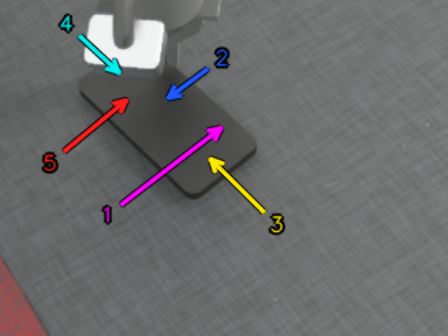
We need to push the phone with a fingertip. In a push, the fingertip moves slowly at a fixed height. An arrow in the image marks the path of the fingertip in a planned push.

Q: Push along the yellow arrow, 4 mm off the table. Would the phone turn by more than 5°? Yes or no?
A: No
